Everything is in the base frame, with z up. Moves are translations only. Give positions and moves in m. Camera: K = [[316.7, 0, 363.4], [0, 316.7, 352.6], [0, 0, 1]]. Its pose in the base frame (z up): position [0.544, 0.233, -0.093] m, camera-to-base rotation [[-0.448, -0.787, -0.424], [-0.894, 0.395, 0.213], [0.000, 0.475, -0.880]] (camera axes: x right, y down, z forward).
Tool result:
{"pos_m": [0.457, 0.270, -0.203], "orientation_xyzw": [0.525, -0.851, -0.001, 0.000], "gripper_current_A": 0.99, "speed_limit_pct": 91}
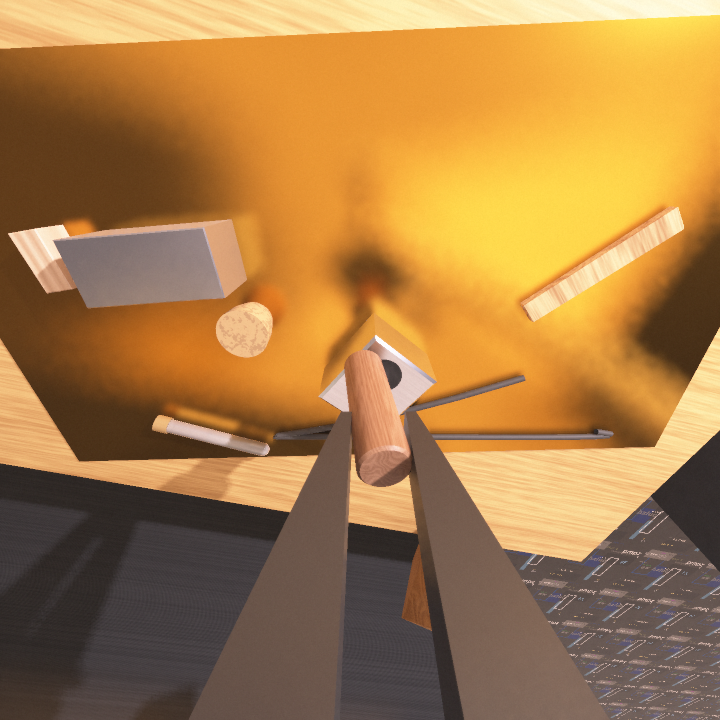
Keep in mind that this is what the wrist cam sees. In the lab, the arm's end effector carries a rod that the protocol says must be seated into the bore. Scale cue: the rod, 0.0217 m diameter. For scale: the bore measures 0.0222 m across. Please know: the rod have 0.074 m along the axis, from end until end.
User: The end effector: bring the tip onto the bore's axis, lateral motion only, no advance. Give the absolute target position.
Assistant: [0.445, 0.263, -0.203]
